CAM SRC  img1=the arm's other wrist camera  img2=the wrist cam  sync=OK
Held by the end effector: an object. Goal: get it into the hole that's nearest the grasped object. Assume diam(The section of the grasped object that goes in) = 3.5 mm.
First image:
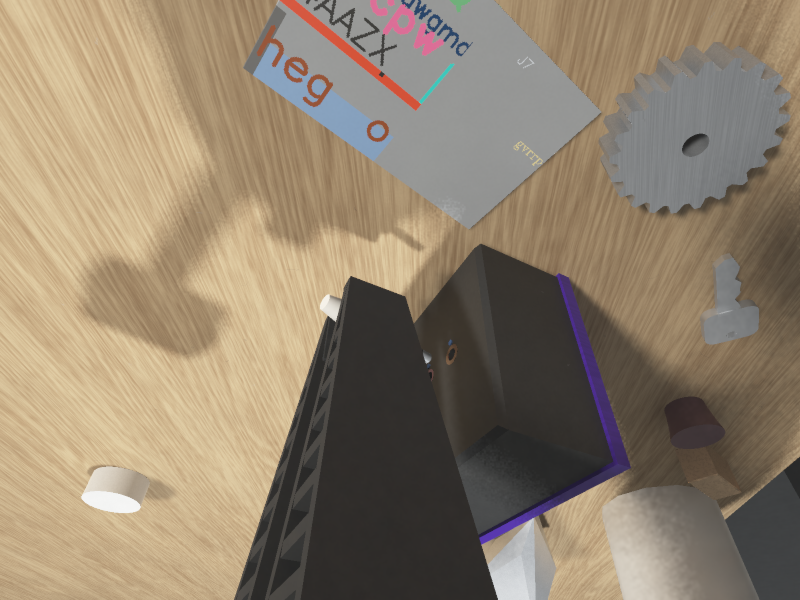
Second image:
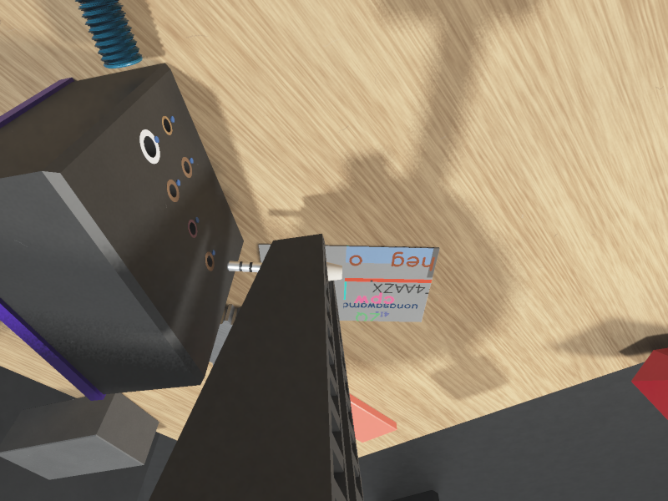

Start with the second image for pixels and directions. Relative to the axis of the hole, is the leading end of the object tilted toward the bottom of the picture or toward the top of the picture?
up
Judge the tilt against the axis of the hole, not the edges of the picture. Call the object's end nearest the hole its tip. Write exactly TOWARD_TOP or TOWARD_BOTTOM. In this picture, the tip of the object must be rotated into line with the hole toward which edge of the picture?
TOWARD_BOTTOM
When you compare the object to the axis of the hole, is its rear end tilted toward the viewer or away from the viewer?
away
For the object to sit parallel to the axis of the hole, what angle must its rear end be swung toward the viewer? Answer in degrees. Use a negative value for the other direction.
+8
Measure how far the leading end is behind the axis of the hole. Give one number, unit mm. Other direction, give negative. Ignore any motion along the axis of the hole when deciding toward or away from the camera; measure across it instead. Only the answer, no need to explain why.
-4
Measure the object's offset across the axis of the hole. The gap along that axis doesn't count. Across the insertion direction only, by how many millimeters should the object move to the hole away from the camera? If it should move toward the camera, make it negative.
+4 mm
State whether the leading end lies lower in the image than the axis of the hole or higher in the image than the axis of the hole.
lower
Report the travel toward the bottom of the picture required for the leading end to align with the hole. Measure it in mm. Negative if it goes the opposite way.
-2
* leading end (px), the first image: (429, 359)
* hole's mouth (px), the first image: (451, 354)
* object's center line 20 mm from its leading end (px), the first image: (380, 332)
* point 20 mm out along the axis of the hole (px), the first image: (397, 335)
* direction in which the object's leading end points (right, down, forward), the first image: [0.76, 0.45, 0.47]
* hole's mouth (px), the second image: (209, 261)
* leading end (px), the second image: (228, 265)
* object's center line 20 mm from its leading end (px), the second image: (284, 269)
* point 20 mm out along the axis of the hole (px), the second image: (262, 254)
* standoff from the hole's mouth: 8 mm
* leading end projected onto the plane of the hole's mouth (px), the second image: (205, 268)
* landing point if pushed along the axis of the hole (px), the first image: (451, 366)
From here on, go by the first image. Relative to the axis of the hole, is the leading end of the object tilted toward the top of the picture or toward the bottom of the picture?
down
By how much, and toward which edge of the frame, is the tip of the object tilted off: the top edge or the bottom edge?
9° toward the bottom edge
